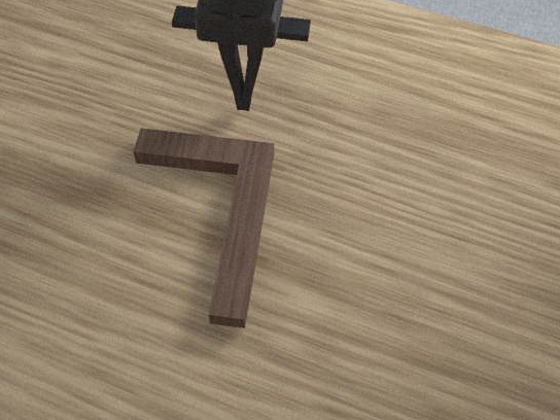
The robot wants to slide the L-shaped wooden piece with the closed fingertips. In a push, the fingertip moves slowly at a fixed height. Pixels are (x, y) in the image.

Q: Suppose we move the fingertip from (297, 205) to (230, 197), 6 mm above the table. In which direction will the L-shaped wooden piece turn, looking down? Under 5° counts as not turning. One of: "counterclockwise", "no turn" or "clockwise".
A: no turn
